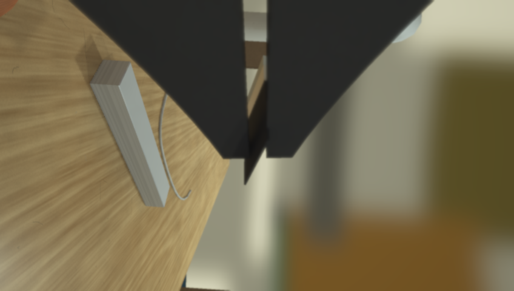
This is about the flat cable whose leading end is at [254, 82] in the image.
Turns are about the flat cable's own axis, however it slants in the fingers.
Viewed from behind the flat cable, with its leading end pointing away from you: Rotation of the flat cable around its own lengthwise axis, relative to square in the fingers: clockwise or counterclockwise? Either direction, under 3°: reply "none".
clockwise

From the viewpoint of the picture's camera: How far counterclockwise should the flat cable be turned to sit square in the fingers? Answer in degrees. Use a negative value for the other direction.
17

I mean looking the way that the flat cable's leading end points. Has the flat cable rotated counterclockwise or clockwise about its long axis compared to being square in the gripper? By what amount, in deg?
17° clockwise

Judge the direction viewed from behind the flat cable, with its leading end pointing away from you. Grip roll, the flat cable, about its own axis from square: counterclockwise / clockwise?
clockwise
